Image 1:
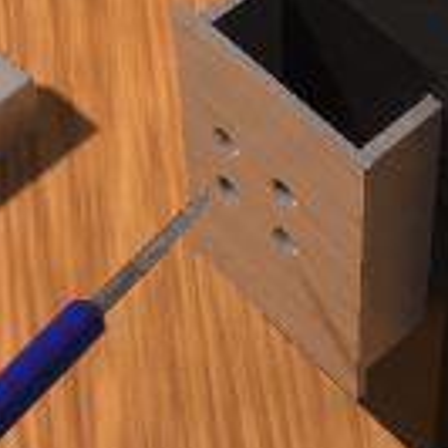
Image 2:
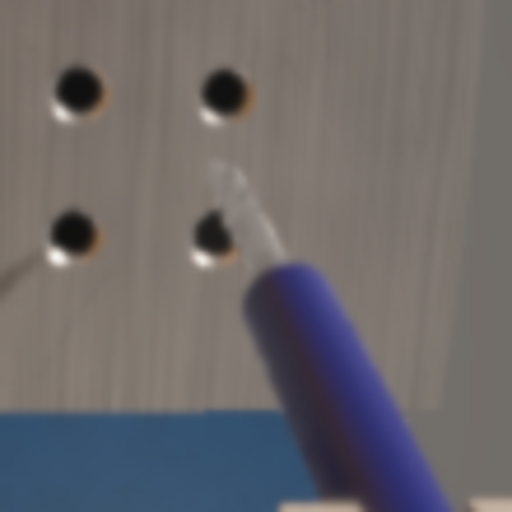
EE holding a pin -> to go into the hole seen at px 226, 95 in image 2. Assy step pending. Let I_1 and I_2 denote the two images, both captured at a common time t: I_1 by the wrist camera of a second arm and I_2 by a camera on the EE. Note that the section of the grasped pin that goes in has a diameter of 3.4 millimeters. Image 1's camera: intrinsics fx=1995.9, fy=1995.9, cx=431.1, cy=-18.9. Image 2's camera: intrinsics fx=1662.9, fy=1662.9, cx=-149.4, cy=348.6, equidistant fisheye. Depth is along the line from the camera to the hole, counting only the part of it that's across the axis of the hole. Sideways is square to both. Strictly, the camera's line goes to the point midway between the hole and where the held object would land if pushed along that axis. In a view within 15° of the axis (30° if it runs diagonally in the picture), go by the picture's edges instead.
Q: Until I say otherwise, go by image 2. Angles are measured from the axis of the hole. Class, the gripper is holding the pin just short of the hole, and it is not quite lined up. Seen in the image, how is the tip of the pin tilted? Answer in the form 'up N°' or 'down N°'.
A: up 8°
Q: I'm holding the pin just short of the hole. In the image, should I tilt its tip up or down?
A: Down
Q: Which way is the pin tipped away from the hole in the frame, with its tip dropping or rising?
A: rising
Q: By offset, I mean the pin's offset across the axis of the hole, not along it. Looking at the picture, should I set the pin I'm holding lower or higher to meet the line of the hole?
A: higher
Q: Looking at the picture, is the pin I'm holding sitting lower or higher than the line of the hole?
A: lower
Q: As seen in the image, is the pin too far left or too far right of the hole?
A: Too far left
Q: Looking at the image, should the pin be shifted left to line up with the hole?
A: No
